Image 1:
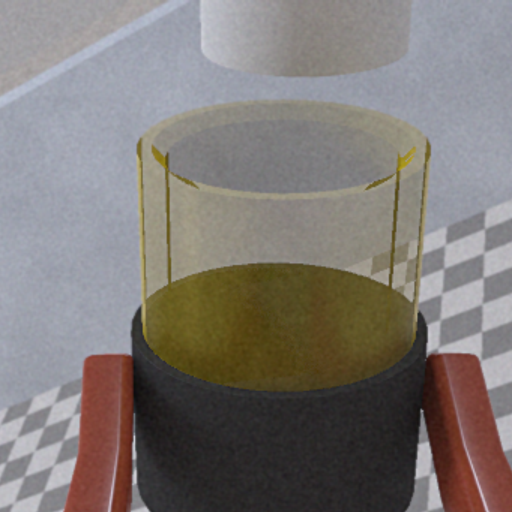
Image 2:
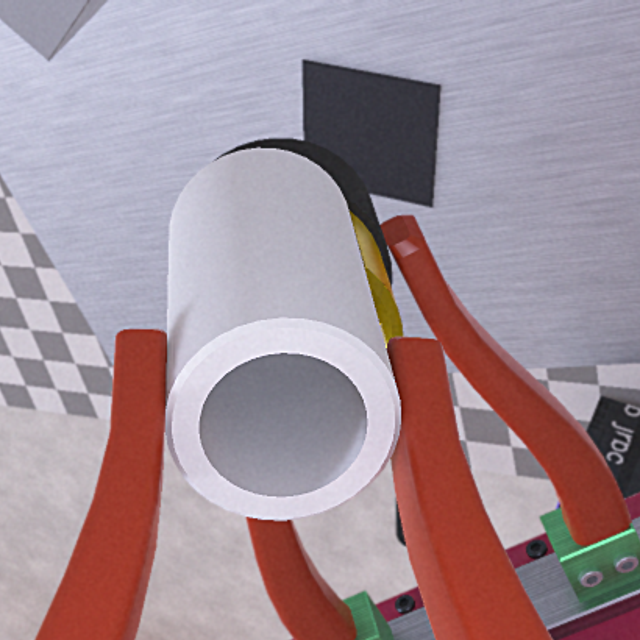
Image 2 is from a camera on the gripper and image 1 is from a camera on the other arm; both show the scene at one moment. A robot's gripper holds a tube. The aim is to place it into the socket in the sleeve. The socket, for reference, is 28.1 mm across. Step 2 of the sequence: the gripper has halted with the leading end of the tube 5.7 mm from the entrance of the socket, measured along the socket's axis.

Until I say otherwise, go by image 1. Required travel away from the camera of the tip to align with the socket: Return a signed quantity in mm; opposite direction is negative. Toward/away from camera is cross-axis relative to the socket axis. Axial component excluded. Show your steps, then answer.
Image 1: tip at (304, 45), socket at (282, 144)
Image 2: tip at (259, 235), socket at (294, 347)
Let g be the gap along the axis, d the offset away from image 1's camera, and s the offset to the right in image 1
s ≈ 2.4 mm
In image 1 it looks 12.8 mm out along the axis: 0.94 g + 0.33 d = 12.8
In image 2 it looks -17.3 mm out along the axis: 0.46 g - 0.87 d - 0.18 s = -17.3
Solving: g = 5.7 mm, d = 22.4 mm
Answer: -22.4

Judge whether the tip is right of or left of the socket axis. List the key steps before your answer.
Tip at (304, 45), socket at (282, 144)
Gap along the axis ≈ 5.7 mm
Pushed straight in, it lands at (303, 87)
Its miss has a component of 18.9 px right
Scale that way ≈ 7.96 px/mm
Offset = 18.9 / 7.96 = 2.4 mm
Answer: Right
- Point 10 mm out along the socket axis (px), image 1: (284, 61)
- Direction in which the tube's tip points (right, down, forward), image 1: [0.04, 0.85, 0.52]
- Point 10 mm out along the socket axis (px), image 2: (298, 376)
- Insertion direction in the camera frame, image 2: [0.02, -0.50, 0.87]
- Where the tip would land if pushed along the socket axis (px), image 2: (257, 220)

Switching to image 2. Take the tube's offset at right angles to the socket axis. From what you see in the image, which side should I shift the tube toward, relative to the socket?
The right

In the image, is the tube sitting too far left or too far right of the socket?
Left
